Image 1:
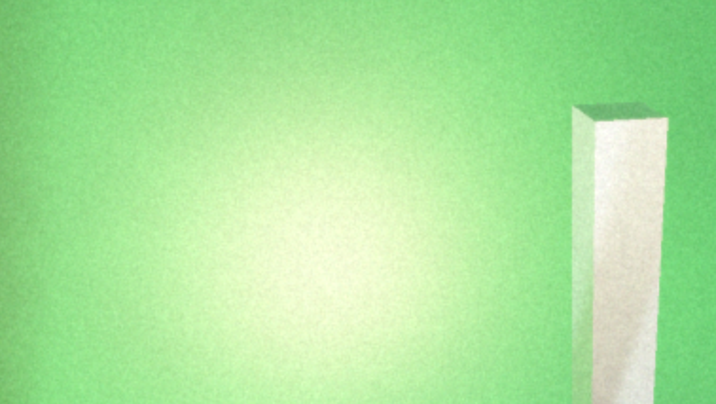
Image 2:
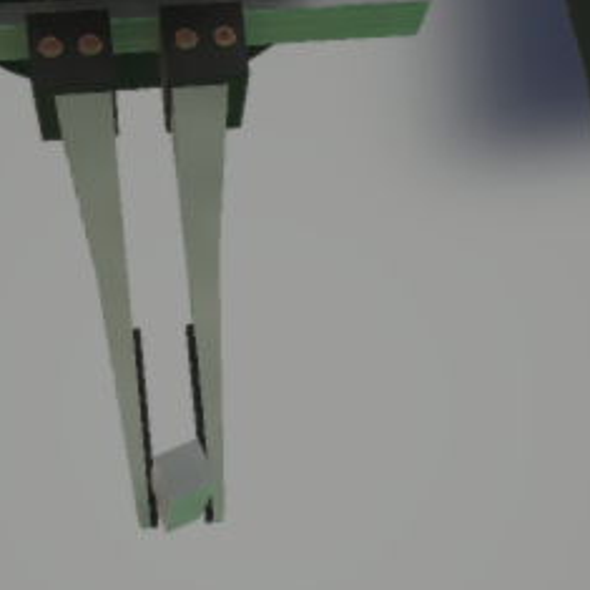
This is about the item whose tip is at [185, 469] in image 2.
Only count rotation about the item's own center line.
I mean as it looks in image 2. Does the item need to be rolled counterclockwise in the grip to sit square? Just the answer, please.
no
